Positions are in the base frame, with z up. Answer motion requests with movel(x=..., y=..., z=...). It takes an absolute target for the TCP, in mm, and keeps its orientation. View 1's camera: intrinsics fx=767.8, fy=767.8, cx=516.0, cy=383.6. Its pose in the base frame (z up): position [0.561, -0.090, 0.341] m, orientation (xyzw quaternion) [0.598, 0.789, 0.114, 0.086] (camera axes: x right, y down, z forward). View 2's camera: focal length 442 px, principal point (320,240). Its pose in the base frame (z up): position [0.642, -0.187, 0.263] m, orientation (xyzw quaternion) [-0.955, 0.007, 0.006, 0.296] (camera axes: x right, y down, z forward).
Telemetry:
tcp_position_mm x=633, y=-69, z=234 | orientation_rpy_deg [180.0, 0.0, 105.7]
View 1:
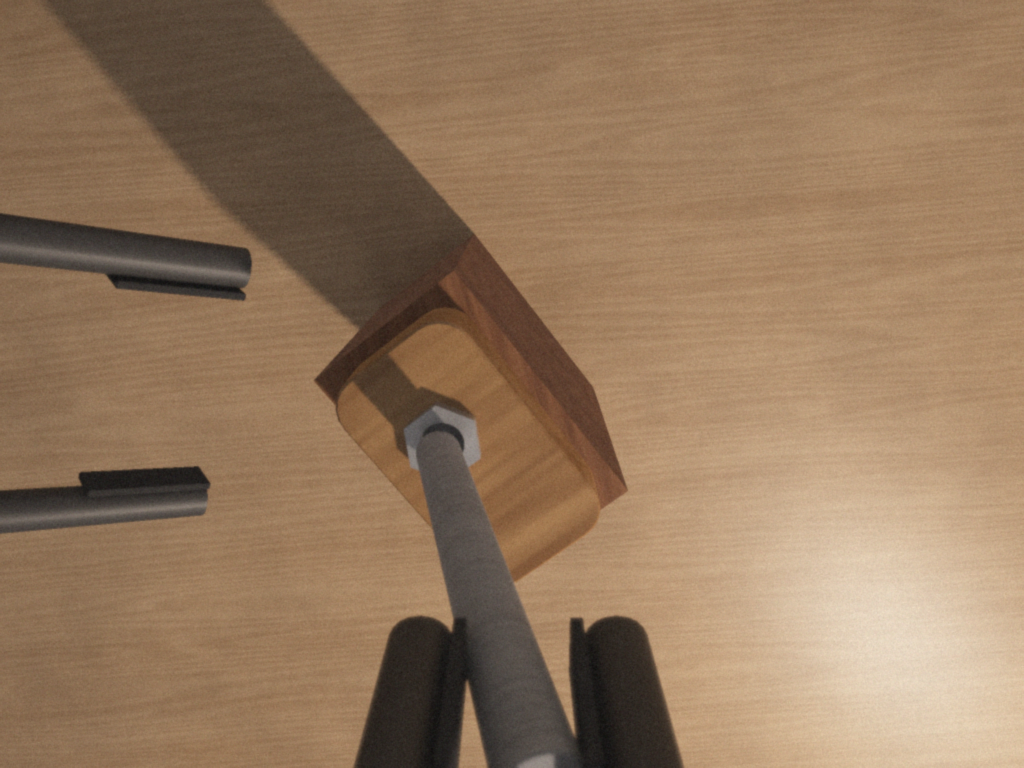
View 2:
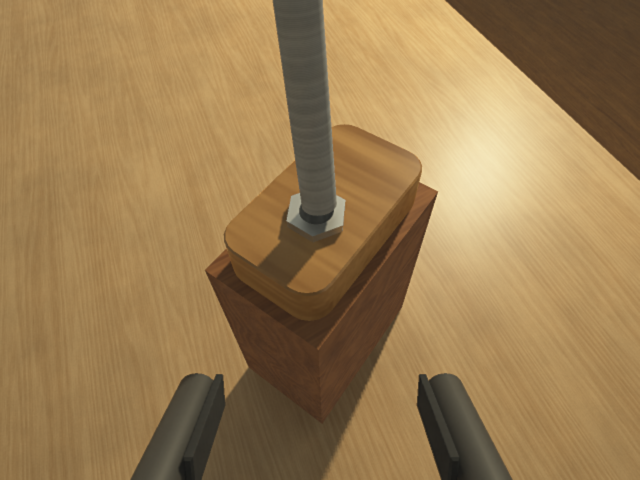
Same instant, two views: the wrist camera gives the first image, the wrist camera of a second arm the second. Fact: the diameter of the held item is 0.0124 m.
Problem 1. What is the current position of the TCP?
x=633, y=-69, z=234

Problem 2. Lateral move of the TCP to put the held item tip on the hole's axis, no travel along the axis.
movel(x=632, y=-69, z=234)
